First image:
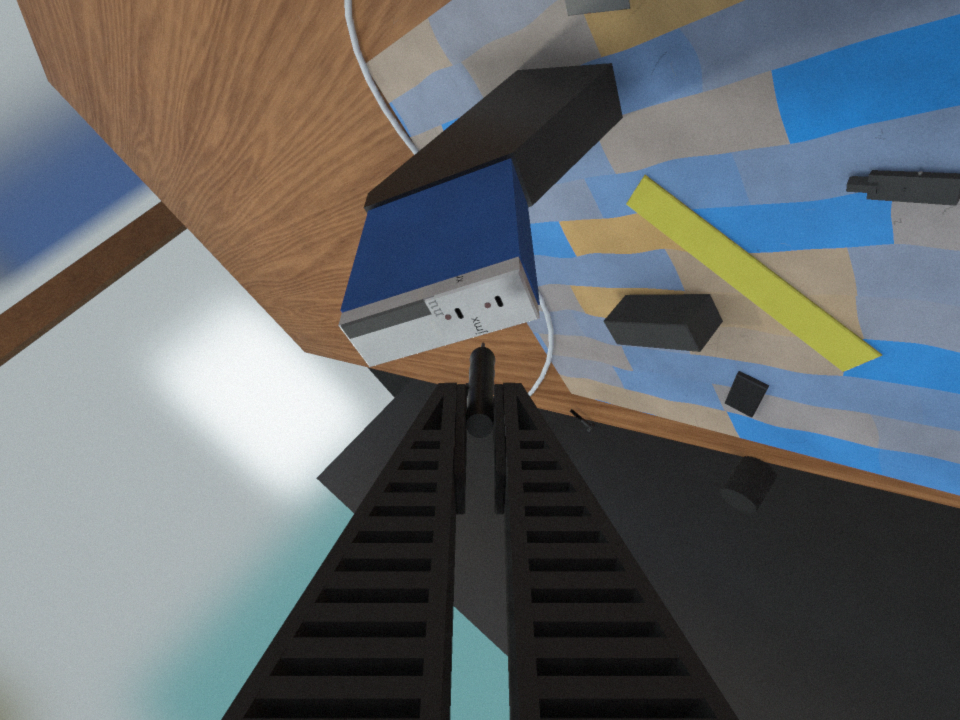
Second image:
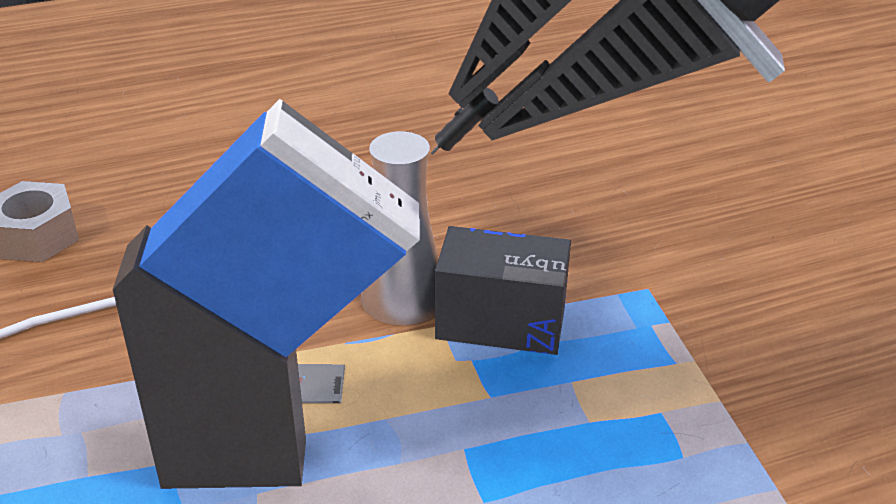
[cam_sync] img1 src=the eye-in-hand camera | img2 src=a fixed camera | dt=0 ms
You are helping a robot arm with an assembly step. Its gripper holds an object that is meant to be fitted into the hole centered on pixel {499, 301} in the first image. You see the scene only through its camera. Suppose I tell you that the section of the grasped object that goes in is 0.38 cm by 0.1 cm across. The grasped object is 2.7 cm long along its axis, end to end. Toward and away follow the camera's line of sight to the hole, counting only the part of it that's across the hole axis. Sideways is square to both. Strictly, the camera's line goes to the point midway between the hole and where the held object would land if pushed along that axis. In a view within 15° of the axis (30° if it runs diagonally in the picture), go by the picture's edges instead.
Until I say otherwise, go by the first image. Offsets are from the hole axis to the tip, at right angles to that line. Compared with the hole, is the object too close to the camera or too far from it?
Too close
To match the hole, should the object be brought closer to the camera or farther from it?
Farther
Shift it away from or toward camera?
Away
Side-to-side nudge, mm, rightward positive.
4.9 mm
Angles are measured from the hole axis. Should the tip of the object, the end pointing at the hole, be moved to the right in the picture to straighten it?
No
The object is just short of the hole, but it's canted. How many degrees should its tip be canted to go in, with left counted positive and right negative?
+2°
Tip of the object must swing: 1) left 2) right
1
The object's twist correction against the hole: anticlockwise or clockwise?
The twist correction is anticlockwise.
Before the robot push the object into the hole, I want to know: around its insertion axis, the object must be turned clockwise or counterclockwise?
Counterclockwise
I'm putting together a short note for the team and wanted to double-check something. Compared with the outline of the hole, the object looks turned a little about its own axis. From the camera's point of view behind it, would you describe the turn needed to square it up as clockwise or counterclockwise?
Counterclockwise
